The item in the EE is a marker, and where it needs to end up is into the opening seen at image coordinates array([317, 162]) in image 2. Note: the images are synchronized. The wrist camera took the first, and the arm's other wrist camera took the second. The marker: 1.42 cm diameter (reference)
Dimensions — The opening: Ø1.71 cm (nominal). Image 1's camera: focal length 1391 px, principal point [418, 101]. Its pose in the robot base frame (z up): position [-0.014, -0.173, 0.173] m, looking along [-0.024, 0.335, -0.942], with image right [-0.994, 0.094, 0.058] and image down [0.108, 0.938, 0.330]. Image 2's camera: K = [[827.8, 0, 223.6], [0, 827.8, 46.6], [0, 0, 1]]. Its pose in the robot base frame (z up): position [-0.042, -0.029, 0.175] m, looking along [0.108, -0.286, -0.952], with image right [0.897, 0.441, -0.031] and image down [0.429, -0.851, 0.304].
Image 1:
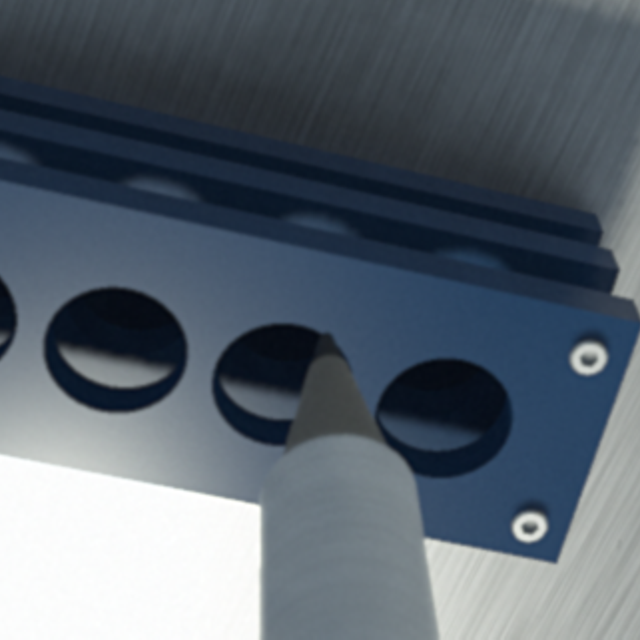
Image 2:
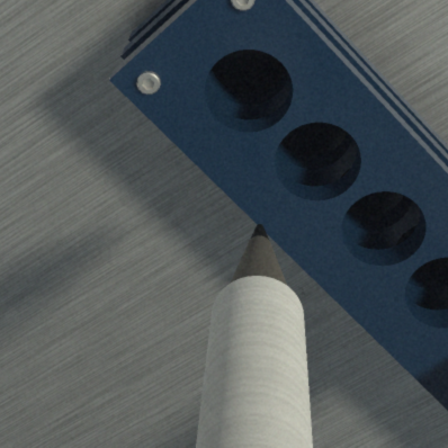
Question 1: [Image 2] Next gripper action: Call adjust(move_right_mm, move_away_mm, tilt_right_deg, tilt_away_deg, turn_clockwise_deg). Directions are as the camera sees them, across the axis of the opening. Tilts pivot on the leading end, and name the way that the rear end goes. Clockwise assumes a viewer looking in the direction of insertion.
adjust(12.3, -6.7, 1, 2, 0)
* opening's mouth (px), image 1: [282, 385]
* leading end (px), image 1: [326, 337]
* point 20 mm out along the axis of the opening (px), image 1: [276, 483]
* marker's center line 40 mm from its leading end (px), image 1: [344, 584]
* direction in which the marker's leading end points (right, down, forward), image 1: [-0.10, -0.35, 0.93]
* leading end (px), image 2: [259, 227]
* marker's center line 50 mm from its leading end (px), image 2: [255, 410]
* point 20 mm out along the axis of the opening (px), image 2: [326, 212]
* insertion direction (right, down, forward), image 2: [0.03, -0.30, 0.95]
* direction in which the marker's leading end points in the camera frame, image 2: [0.05, -0.26, 0.96]
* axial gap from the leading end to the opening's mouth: 11.7 mm
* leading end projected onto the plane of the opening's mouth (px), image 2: [259, 197]
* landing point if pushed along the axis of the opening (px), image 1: [327, 288]
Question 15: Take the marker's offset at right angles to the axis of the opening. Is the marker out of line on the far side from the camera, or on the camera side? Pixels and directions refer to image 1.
On the camera side, 13.1 mm.
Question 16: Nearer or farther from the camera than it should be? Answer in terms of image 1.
nearer
